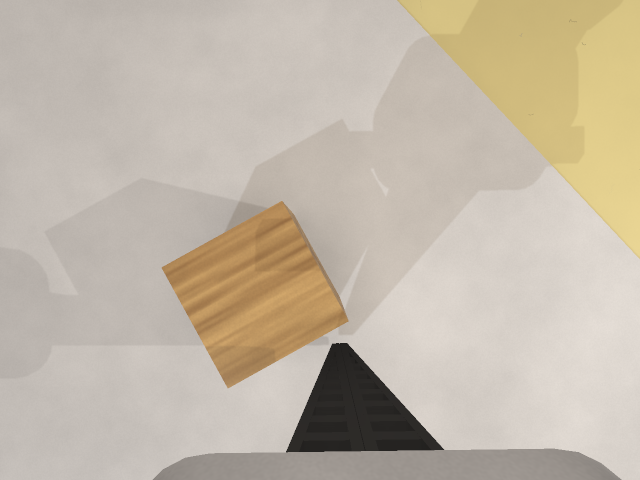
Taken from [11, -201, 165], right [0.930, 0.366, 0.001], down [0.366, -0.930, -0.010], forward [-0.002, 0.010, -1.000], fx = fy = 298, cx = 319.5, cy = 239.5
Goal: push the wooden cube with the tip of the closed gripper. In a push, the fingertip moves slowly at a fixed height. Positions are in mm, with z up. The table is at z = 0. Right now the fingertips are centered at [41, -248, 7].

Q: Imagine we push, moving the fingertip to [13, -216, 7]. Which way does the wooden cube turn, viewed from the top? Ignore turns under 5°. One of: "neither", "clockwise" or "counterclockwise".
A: counterclockwise

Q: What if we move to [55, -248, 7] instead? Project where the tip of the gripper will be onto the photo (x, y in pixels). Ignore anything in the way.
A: [363, 356]
